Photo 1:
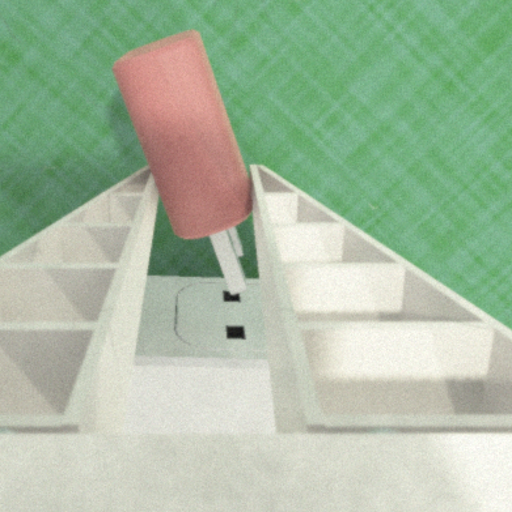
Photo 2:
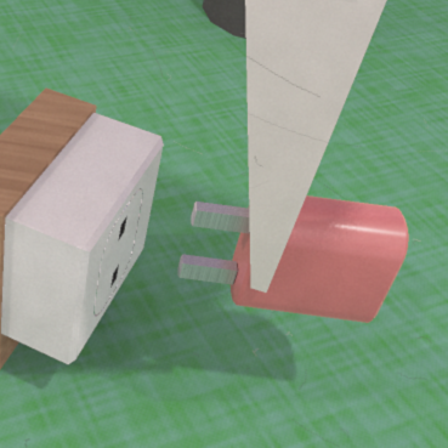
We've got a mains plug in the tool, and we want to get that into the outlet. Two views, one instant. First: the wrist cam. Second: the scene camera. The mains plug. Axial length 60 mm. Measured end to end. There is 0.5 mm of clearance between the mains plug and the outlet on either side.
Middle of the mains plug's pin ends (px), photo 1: (237, 270)
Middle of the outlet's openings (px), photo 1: (233, 313)
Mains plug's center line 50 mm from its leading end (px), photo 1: (171, 84)
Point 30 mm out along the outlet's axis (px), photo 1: (239, 213)
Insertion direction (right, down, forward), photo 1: [-0.04, 0.96, 0.28]
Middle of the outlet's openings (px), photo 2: (118, 252)
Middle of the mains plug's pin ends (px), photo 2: (186, 240)
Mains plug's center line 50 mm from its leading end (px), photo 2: (350, 262)
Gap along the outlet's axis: 20 mm
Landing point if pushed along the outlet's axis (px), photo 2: (125, 216)
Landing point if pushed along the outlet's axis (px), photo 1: (233, 340)
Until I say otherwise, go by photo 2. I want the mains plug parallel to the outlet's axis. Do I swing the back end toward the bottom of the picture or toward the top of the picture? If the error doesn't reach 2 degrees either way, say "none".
Down
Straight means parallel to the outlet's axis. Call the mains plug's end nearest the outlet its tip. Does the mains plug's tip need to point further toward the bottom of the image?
No
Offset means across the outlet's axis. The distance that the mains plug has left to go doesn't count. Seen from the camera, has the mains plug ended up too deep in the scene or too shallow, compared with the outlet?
Too shallow
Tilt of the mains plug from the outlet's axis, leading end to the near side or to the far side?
Near side
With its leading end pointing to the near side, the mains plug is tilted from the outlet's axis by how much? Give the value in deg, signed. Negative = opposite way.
16.2
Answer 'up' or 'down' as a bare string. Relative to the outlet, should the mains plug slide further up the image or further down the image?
down
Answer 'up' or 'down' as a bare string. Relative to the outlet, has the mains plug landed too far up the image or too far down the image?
up
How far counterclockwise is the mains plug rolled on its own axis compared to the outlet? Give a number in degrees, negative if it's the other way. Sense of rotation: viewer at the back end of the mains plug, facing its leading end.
-1.2
